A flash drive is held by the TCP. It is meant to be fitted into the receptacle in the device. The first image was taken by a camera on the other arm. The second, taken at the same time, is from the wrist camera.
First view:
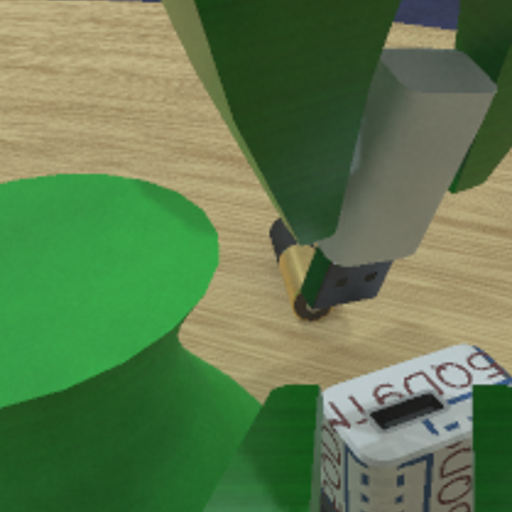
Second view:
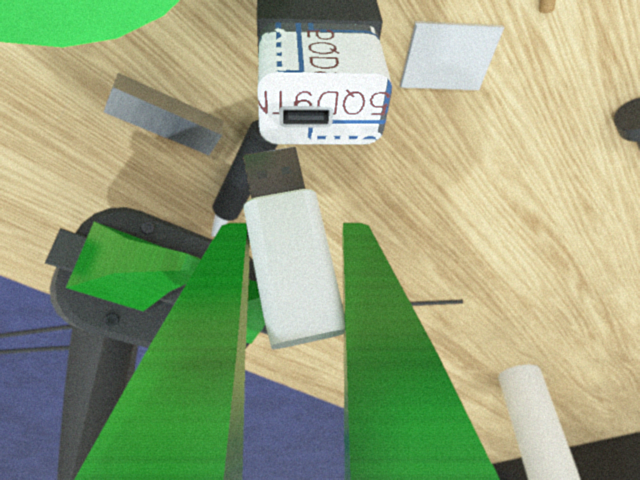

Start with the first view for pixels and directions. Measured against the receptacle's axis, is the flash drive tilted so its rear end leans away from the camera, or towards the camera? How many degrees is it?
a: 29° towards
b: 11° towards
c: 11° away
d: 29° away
b

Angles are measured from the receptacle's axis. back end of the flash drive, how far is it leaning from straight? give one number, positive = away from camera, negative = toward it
-11°

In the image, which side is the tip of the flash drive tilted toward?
Left

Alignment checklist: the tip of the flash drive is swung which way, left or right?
left

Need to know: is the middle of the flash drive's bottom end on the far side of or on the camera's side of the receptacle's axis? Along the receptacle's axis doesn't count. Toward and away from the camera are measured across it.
far side

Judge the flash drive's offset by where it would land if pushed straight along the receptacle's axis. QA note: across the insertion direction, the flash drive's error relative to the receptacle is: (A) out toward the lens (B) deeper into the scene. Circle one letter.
B

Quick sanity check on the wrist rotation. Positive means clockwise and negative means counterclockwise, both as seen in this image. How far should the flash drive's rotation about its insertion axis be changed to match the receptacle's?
3°

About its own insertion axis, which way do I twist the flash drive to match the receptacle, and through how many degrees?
Clockwise, through 3 degrees.
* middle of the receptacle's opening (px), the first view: (407, 410)
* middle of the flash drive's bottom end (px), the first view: (338, 294)
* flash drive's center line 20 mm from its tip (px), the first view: (380, 199)
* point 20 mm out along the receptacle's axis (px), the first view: (412, 314)
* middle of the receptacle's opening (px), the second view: (306, 116)
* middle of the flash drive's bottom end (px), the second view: (270, 155)
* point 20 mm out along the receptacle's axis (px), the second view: (310, 168)
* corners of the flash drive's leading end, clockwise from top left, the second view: (242, 154), (295, 145), (295, 155), (244, 164)
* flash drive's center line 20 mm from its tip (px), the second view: (287, 236)
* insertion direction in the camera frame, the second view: [-0.07, -0.79, 0.61]
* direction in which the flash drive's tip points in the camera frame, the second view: [-0.22, -0.92, 0.31]
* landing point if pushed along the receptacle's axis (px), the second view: (269, 95)
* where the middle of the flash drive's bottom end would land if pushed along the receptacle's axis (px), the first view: (339, 405)
